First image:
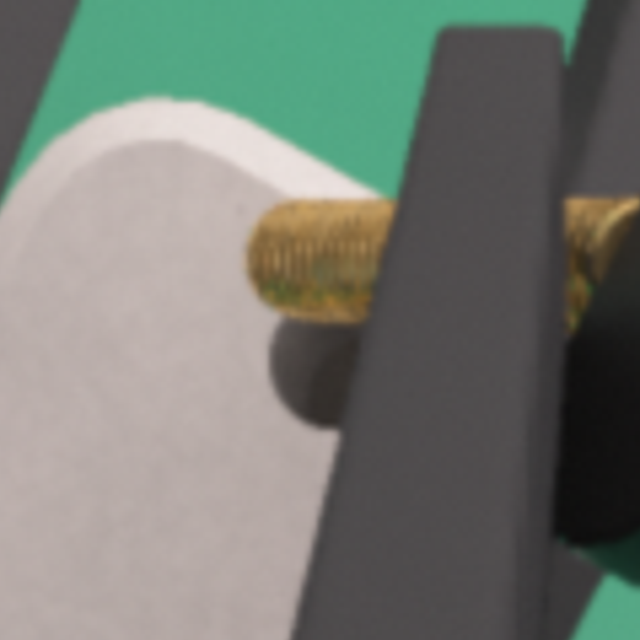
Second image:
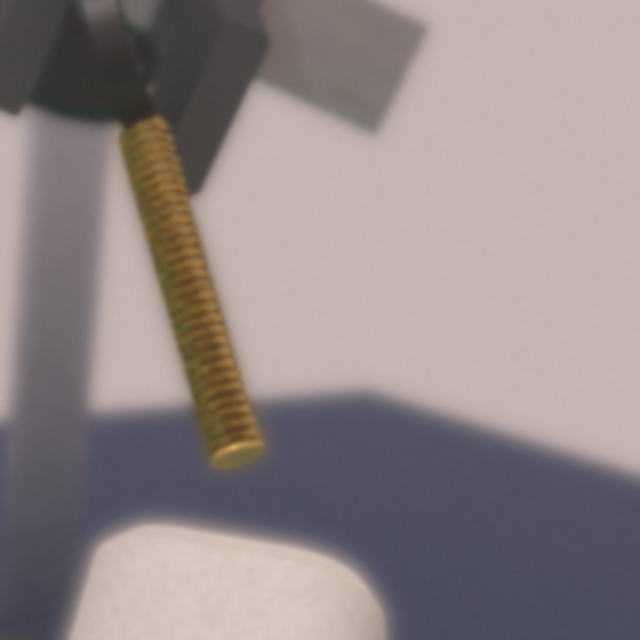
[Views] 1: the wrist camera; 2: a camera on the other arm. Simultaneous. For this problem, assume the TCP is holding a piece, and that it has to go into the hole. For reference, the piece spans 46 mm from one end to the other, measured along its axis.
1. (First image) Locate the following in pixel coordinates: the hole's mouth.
[338, 358]
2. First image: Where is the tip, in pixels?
[295, 257]
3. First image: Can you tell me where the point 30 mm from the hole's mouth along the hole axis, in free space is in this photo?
[279, 282]
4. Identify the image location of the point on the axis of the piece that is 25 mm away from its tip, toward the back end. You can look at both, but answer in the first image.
[569, 265]
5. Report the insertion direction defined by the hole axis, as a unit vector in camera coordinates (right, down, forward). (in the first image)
[-0.04, 0.30, 0.95]
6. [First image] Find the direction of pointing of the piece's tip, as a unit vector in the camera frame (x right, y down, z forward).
[-0.51, 0.16, 0.85]
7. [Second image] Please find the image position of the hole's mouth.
[184, 549]
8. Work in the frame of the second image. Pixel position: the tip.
[238, 459]
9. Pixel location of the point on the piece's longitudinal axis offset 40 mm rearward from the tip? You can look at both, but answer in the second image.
[116, 46]
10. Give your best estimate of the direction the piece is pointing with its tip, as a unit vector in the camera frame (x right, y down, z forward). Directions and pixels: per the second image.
[0.27, 0.90, -0.35]
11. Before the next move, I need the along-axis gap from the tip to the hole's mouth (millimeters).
7.5 mm
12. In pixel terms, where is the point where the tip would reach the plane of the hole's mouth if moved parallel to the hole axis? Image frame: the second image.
[215, 544]
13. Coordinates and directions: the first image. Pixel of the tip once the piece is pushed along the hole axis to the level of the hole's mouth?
[309, 277]
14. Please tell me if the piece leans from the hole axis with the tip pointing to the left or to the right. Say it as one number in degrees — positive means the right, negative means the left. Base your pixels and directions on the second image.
+29
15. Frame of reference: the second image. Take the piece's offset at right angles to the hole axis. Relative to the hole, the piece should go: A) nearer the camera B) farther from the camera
B
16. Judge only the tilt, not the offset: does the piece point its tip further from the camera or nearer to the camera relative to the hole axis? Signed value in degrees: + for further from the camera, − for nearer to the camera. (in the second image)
+1
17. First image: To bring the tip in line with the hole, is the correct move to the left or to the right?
right
